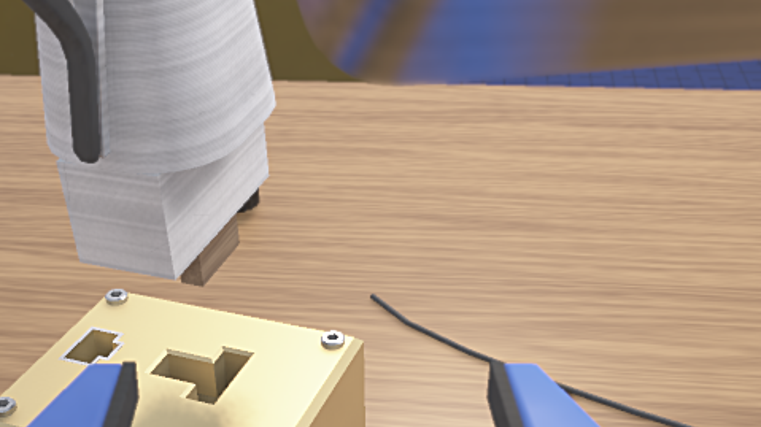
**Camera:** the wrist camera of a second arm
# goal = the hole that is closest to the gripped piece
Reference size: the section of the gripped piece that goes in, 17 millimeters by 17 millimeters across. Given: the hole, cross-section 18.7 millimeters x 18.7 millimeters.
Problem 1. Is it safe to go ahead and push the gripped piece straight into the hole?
No. Tilt the gripped piece's top 2.1° farther from the camera, pivoting on its tip. Move the gripped piece 1.4 mm left and 4.0 mm closer to the camera. Then push it straight in.
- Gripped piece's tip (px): (186, 260)
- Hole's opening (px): (194, 368)
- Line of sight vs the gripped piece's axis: 58.3°
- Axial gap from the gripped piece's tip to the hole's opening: 25.6 mm
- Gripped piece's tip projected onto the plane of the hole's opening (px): (199, 357)
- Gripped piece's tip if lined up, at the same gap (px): (181, 270)
